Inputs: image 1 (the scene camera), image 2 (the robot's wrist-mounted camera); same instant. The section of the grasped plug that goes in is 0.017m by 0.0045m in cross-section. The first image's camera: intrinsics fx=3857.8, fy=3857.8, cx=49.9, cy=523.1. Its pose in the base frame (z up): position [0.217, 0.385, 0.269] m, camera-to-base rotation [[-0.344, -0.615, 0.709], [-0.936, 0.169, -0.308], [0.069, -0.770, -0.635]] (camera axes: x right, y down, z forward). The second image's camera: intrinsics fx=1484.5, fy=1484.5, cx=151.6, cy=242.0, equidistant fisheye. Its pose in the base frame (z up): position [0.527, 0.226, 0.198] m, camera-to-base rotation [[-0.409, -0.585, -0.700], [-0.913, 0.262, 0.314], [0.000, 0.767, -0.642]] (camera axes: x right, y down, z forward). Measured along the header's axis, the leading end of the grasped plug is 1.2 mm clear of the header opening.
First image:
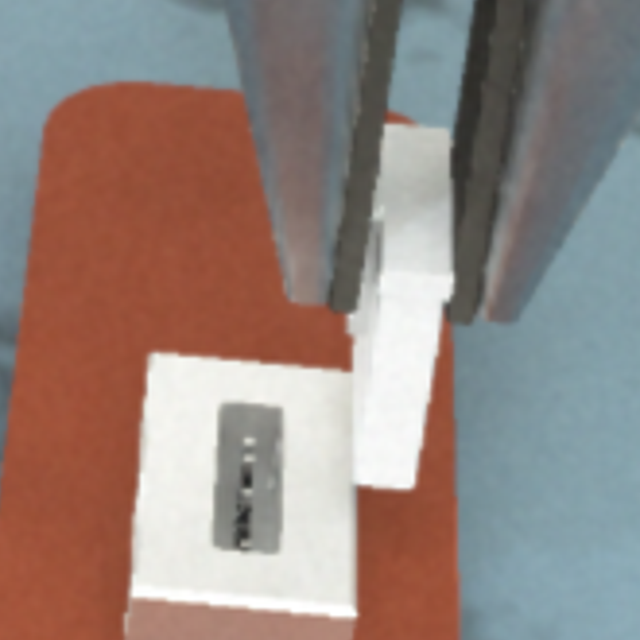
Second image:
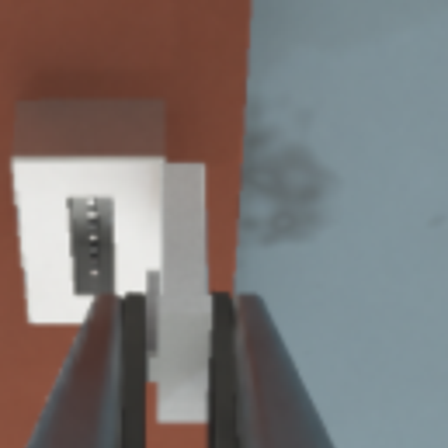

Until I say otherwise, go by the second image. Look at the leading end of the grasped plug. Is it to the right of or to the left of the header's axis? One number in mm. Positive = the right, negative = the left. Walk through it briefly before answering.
Leading end at (181, 216), header at (92, 248)
Gap along the axis ≈ 1.2 mm
Pushed straight in, it lands at (180, 207)
Its miss has a component of 87.9 px to the right
Scale that way ≈ 9.23 px/mm
Offset = 87.9 / 9.23 = 9.5 mm
=> 9.5
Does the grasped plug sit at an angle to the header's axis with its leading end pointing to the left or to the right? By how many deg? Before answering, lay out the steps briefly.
Leading end at (181, 216)
10 mm back along its center line: (182, 290)
If it were straight, that would be at (182, 290)
The difference has a component of 0.0 px to the right
At about 9.82 px/mm, that's 0.0 / 9.82 = 0.0 mm
Its back end leans asin(0.0 / 10) = 0° that way
=> 0°
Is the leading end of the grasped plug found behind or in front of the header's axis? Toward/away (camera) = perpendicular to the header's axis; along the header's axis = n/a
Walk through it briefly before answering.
The second image: leading end at (181, 216), header at (92, 248)
The first image: leading end at (382, 418), header at (249, 475)
Let g be the gap along the axis, d the offset away from the second image's camera, and s the offset to the right in the second image
s ≈ 9.5 mm
In the second image it looks -3.8 mm out along the axis: 0.77 g + 0.64 d - 0.02 s = -3.8
In the first image it looks 5.5 mm out along the axis: 0.78 g - 0.62 d + 0.02 s = 5.5
Solving: g = 1.2 mm, d = -7.1 mm
=> in front
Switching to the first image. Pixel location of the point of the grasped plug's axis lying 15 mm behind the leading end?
(408, 253)
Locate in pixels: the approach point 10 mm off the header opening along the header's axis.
(263, 367)
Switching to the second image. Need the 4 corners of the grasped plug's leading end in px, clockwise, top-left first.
(160, 161), (204, 161), (200, 266), (159, 266)
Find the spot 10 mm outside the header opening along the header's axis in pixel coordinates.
(90, 321)
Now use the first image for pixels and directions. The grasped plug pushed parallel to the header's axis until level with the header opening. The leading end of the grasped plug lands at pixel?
(380, 430)
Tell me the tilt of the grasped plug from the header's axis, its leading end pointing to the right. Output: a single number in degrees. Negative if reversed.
0
